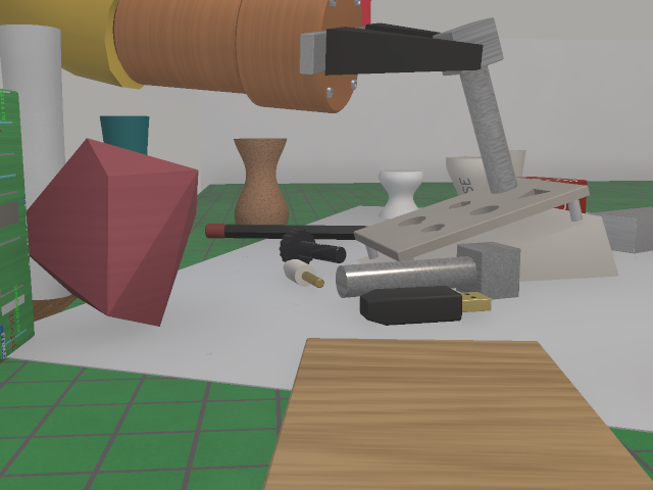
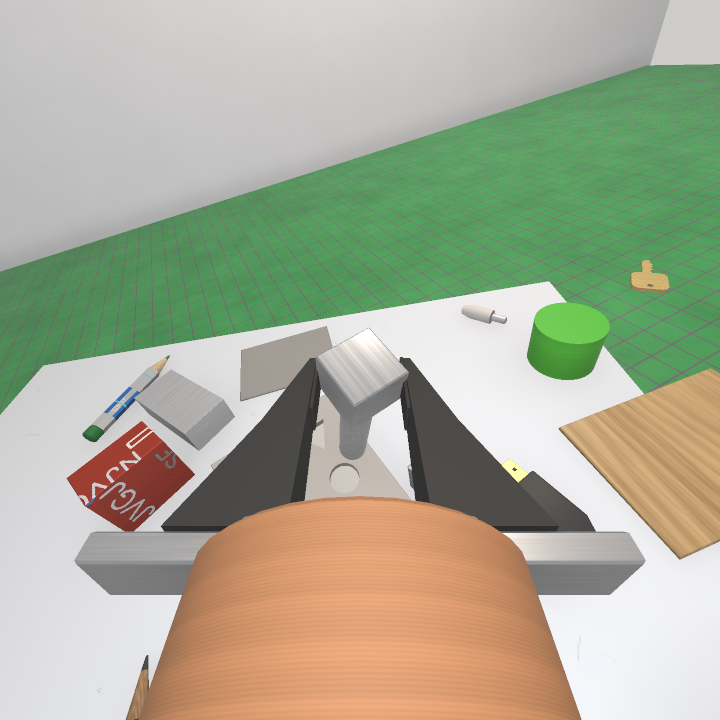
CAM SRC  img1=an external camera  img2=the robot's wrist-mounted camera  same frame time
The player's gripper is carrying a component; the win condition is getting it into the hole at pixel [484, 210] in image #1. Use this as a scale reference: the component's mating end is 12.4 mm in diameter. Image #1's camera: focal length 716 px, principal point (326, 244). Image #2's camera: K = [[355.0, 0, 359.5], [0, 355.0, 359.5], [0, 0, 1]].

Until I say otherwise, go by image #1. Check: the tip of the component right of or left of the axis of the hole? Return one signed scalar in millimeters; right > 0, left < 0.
+11.0
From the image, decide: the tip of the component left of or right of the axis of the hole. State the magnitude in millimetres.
right, 11.0 mm
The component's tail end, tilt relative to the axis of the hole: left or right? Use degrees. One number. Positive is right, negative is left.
-1
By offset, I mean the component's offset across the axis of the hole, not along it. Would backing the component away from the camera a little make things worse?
No
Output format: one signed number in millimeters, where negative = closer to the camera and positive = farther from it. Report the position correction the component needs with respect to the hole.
6.0
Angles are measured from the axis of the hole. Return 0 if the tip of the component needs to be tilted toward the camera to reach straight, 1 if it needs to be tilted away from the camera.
0
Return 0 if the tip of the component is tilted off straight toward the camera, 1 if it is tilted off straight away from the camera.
1
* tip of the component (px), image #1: (504, 188)
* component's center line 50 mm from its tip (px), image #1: (476, 81)
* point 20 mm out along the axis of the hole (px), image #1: (474, 169)
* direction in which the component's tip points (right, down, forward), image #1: [0.31, 0.92, 0.26]
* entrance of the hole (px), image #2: (344, 477)
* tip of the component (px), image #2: (352, 446)
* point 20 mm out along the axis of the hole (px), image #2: (342, 465)
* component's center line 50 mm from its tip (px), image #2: (357, 399)
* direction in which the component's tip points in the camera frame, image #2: [-0.06, 0.54, 0.84]
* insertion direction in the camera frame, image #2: [0.00, 0.55, 0.84]
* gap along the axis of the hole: 8.9 mm
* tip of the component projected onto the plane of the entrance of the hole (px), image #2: (352, 453)
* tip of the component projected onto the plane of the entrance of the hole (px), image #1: (508, 207)
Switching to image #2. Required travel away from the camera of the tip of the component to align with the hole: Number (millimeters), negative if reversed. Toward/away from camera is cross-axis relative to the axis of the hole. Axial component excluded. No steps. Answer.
-11.4
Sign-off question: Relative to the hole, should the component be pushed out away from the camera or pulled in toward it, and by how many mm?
In toward the camera, 11.4 mm
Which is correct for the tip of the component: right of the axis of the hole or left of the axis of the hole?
right
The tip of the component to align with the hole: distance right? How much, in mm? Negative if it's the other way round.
-5.0
